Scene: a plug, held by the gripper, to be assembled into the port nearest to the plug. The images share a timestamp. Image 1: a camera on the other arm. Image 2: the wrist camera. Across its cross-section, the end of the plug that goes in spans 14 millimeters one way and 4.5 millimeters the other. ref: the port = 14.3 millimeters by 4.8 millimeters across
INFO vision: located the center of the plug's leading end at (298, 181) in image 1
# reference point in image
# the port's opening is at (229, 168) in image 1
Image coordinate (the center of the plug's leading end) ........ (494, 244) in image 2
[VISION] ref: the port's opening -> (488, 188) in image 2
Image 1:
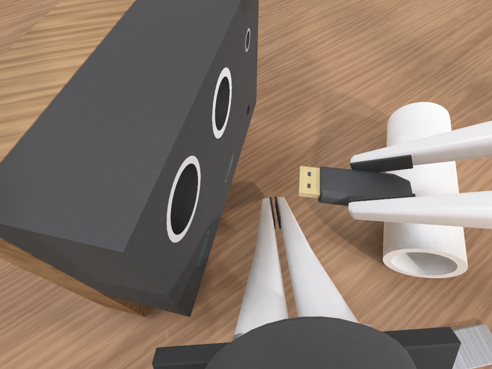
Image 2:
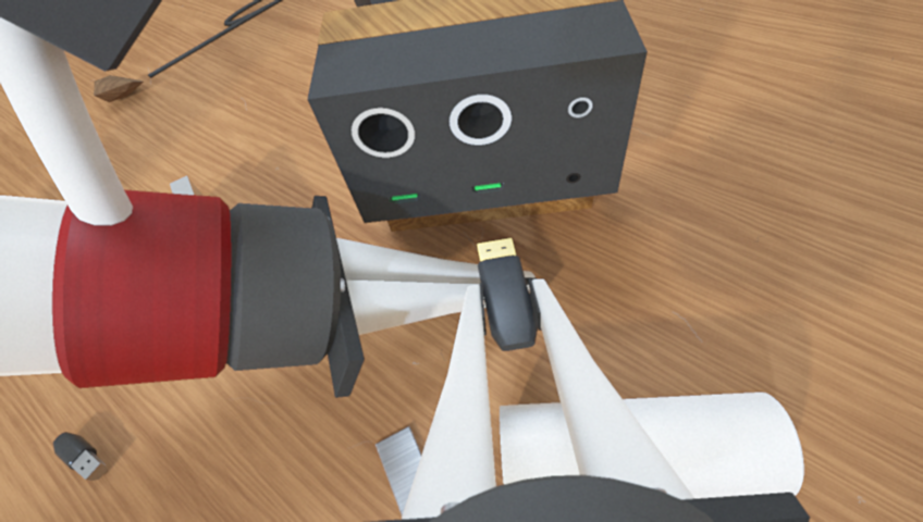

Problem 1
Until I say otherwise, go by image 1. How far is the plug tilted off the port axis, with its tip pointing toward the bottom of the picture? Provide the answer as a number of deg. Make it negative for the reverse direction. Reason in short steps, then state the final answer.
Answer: Tip at (298, 181)
30 mm back along its center line: (369, 189)
If it were straight, that would be at (369, 195)
The difference has a component of 5.4 px toward the top of the picture
At about 2.38 px/mm, that's 5.4 / 2.38 = 2.3 mm
Its back end leans asin(2.3 / 30) = 4° that way, so its tip points toward the bottom of the picture
Answer: 4
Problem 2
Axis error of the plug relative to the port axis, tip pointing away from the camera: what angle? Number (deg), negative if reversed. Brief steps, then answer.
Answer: If it were straight, the plug would be seen about 92° from end-on
It's seen about 95° from end-on
Its back end leans 95 - 92 = 3° further from the camera, so its tip points nearer to the camera
Answer: -3
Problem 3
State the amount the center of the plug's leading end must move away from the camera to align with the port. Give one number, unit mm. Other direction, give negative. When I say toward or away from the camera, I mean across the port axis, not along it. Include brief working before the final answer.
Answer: Image 1: tip at (298, 181), port at (229, 168)
Image 2: tip at (494, 244), port at (488, 188)
Let g be the gap along the axis, d the offset away from image 1's camera, and s the offset downward in image 1
s ≈ 0.0 mm
In image 1 it looks 30.2 mm out along the axis: 0.98 g + 0.19 d = 30.2
In image 2 it looks 0.0 mm across the axis (right is positive): 0.56 d - 0.83 s = 0.0
Solving: g = 30.8 mm, d = 0.0 mm
Answer: 0.0
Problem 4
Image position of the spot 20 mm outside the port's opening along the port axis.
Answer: (273, 177)
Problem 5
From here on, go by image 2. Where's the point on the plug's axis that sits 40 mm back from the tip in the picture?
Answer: (514, 331)
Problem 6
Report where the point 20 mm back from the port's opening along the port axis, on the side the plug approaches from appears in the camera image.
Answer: (491, 223)
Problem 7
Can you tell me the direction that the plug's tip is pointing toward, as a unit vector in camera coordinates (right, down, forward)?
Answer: [-0.14, -0.81, 0.57]
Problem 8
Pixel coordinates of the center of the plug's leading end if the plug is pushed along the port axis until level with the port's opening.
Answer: (488, 188)
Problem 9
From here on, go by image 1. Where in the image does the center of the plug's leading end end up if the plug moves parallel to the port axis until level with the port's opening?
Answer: (229, 169)
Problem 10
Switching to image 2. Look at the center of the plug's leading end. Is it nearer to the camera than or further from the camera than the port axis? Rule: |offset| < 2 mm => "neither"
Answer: neither
